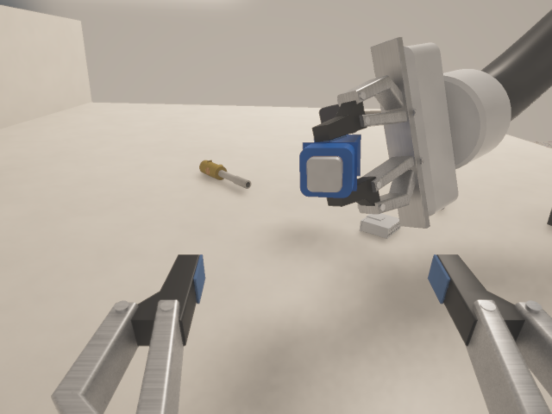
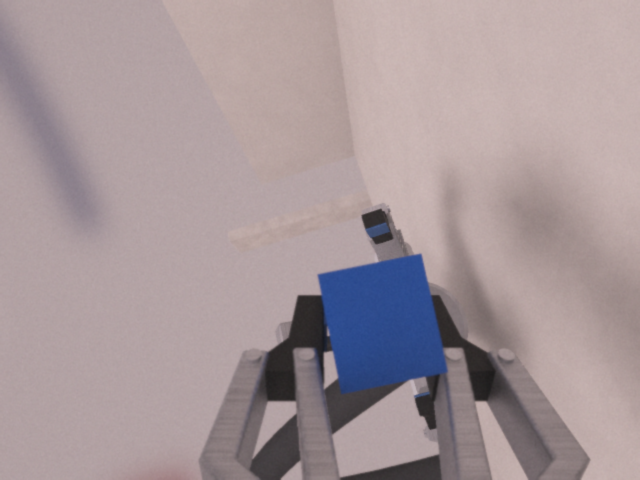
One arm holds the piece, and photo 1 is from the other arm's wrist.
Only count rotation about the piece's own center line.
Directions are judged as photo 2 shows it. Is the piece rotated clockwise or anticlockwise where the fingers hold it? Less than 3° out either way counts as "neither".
anticlockwise

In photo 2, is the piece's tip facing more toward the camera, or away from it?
away

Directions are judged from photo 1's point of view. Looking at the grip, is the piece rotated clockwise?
yes
